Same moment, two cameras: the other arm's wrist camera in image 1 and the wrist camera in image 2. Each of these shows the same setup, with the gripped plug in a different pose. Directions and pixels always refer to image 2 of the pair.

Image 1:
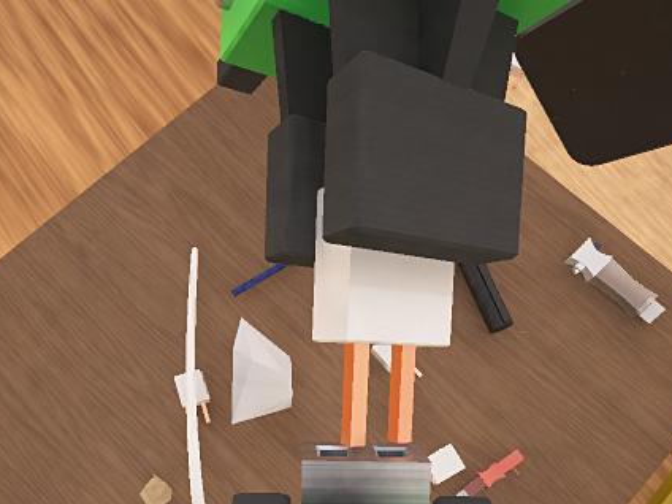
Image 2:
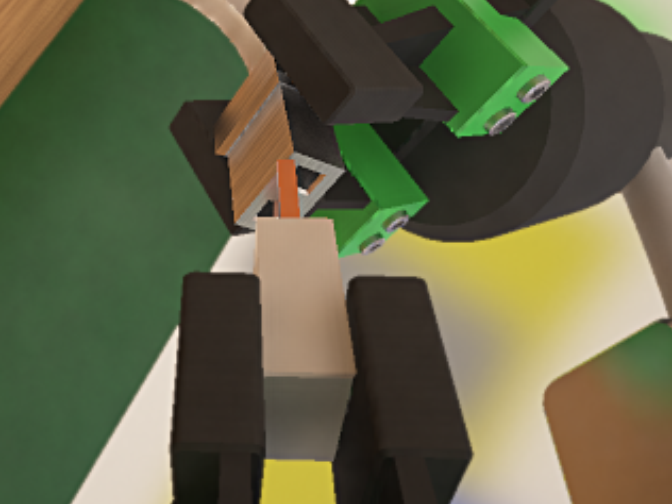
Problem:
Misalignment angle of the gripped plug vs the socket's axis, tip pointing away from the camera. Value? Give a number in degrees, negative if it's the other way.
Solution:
4
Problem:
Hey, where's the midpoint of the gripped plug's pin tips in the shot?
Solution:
[283, 187]
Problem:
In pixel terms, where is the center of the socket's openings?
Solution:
[288, 197]
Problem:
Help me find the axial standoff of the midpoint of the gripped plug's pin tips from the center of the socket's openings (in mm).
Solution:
0.6 mm

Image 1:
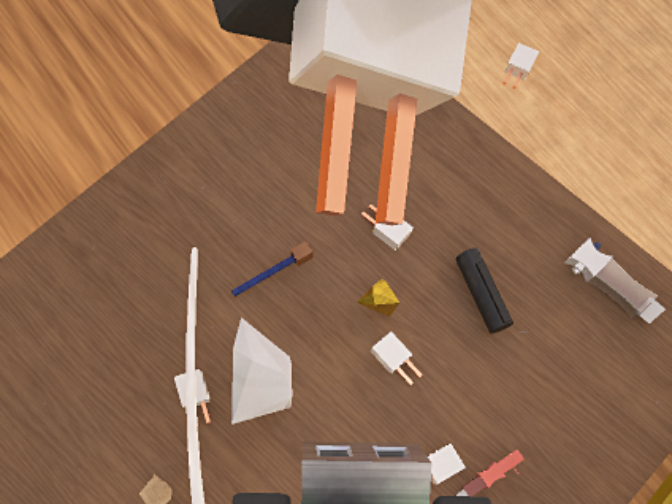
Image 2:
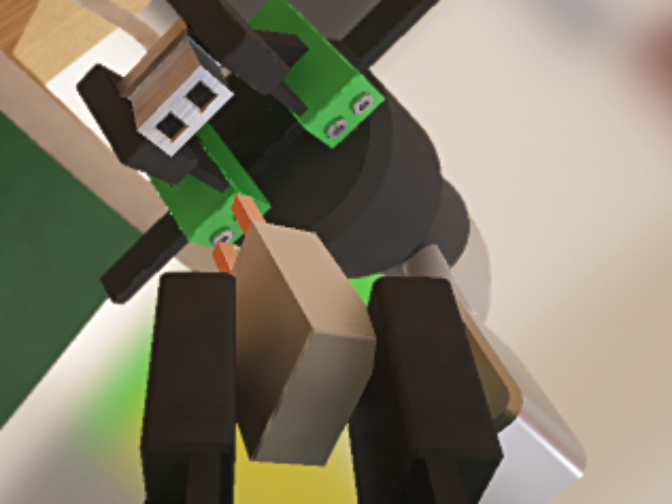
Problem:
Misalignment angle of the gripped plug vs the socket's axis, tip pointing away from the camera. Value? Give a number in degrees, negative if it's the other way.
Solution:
2
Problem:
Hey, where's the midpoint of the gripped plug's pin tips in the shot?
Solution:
[231, 226]
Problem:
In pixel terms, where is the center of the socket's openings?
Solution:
[185, 112]
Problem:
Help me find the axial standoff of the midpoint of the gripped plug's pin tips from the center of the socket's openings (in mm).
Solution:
29.9 mm

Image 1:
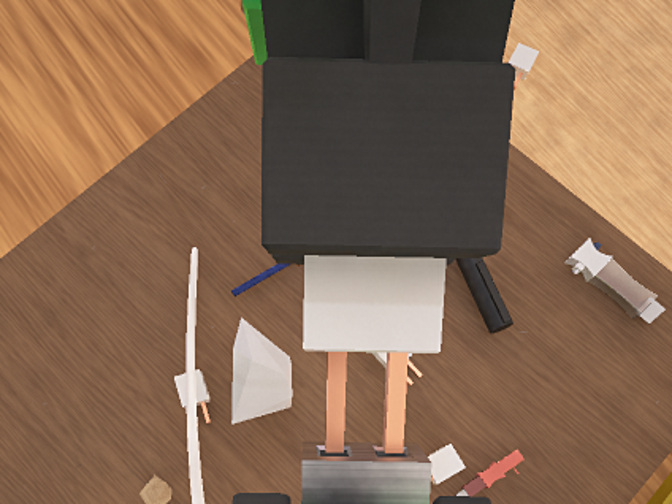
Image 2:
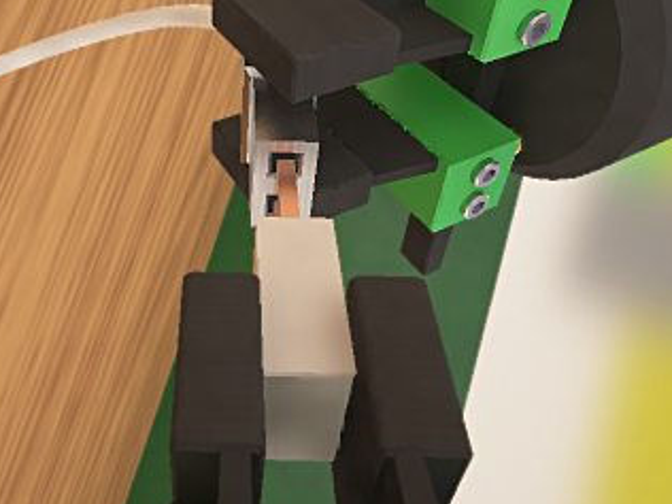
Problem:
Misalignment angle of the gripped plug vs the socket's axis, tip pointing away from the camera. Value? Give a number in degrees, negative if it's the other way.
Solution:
0
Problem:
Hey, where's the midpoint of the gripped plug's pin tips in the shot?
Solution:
[283, 187]
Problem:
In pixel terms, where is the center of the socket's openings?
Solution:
[283, 186]
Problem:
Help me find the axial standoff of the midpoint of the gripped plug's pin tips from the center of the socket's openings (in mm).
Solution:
0.2 mm
